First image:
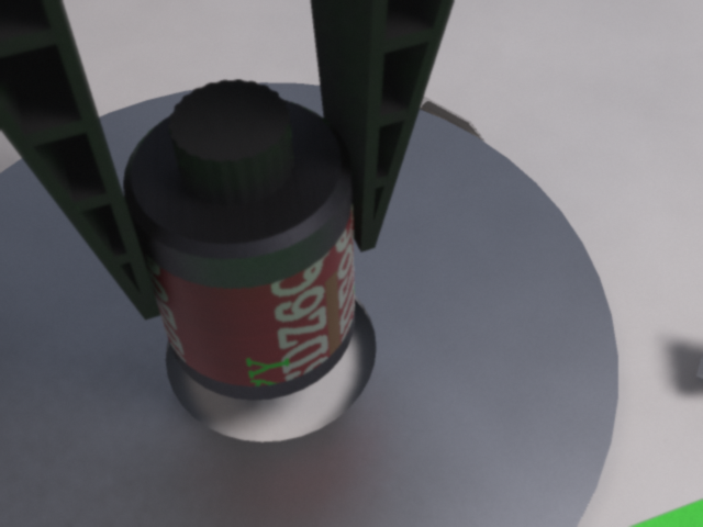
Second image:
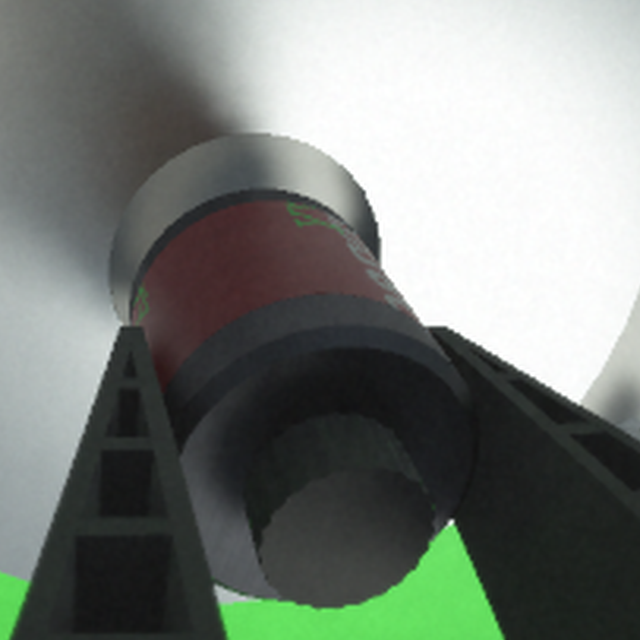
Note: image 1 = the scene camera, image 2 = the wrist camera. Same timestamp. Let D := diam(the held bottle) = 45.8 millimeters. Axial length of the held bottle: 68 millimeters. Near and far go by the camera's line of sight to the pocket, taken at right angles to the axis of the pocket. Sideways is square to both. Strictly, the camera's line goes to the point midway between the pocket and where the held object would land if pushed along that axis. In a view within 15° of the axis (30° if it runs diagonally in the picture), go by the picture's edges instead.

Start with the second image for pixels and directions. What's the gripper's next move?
It's lined up and straight, so slide it straight in.

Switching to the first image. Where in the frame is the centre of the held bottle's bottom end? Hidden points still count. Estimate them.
[262, 323]

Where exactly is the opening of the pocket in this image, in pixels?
[271, 346]

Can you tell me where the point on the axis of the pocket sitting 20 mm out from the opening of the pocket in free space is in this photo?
[264, 301]

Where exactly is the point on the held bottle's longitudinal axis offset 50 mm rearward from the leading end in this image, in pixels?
[239, 183]

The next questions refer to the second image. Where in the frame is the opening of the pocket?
[248, 269]

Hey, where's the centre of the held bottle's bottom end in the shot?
[252, 304]

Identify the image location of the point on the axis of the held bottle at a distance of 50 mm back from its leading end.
[317, 460]

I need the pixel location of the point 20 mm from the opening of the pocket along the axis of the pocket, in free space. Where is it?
[268, 314]

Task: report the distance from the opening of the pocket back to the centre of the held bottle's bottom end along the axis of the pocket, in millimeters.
13 mm

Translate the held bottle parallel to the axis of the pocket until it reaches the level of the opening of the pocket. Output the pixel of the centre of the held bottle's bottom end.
[240, 275]

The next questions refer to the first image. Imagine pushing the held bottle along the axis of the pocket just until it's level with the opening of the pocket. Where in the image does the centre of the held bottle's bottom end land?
[267, 352]
